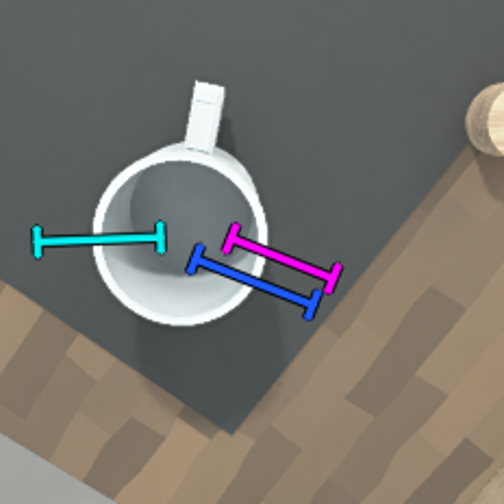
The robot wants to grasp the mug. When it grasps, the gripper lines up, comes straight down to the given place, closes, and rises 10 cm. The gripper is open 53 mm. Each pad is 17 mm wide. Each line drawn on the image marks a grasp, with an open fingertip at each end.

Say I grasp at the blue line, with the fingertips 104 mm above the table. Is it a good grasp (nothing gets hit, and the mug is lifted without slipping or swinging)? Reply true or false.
false
